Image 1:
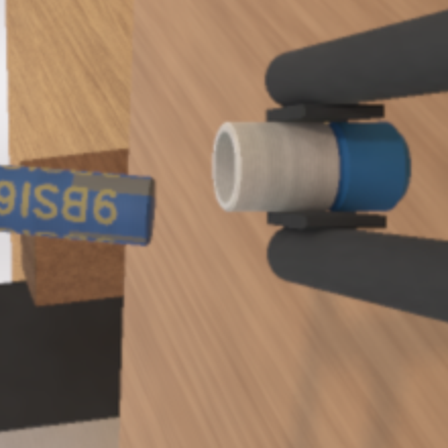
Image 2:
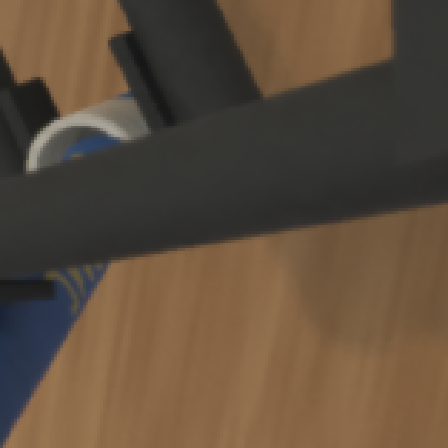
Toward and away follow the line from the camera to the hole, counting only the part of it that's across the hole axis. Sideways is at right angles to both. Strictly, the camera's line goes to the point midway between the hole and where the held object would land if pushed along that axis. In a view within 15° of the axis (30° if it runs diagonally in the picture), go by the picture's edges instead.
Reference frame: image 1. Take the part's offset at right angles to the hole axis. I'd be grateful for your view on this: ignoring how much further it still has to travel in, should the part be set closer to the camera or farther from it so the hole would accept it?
closer
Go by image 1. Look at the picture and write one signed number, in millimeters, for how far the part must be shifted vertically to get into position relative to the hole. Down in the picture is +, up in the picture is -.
-6.7 mm
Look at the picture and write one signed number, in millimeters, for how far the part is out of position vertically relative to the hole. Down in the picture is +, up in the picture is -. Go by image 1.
+6.7 mm
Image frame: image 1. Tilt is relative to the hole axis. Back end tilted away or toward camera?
away
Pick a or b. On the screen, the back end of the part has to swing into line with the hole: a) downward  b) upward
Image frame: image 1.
a
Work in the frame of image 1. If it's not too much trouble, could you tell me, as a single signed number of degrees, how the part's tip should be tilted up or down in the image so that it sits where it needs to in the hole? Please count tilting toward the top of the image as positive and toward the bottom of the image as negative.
+5°
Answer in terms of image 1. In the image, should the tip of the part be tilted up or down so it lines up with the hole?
up
